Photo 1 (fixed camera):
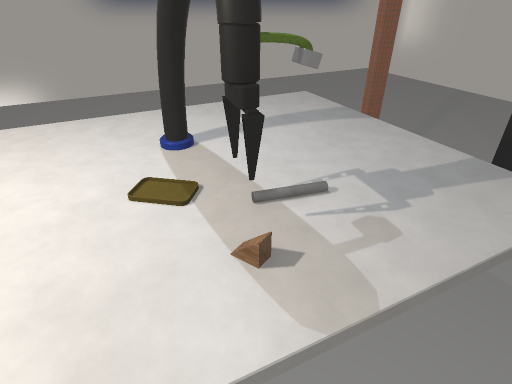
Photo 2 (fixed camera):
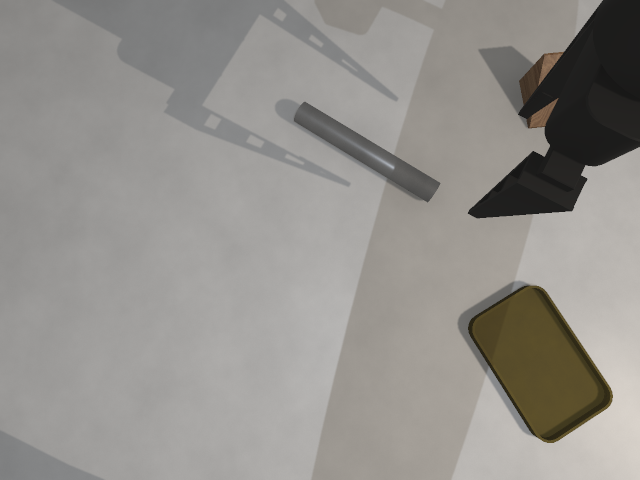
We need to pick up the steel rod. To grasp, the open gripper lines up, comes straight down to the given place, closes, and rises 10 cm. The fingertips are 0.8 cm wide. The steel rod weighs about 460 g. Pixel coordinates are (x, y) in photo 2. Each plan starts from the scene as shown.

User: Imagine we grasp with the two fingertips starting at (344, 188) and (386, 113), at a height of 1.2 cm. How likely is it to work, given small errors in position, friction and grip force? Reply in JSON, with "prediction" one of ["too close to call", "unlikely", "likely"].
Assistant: {"prediction": "too close to call"}

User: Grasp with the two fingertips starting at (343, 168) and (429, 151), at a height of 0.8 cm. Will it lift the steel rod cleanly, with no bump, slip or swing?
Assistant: No.

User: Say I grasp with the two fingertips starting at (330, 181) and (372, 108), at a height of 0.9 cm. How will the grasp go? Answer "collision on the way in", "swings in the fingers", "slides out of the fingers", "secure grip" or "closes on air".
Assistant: secure grip

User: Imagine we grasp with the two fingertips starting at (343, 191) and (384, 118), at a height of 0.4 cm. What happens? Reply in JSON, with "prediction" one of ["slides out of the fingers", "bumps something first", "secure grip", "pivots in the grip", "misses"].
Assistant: {"prediction": "secure grip"}

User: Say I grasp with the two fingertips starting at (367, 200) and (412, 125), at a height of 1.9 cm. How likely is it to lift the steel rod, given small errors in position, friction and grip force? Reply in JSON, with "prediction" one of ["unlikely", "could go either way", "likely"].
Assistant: {"prediction": "unlikely"}

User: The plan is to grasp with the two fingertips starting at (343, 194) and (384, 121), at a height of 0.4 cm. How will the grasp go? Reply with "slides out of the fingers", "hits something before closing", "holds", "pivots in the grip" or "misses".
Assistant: holds

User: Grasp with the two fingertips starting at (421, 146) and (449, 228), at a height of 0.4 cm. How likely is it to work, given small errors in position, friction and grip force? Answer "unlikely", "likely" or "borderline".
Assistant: unlikely

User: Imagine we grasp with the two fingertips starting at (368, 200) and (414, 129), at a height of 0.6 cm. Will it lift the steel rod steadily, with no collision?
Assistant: Yes

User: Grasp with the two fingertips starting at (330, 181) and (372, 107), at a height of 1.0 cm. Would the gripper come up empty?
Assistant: No.

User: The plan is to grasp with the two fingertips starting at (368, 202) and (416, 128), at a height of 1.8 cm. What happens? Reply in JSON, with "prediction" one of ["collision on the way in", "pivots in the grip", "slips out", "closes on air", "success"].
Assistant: {"prediction": "slips out"}

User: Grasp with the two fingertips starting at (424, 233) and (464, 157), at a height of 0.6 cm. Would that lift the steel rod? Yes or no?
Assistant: No

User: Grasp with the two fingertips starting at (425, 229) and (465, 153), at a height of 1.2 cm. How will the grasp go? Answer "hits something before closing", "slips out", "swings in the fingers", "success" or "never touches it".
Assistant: never touches it

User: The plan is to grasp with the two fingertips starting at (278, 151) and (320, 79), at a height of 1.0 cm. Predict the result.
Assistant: It swings in the fingers, since they grip too far from its center of mass.
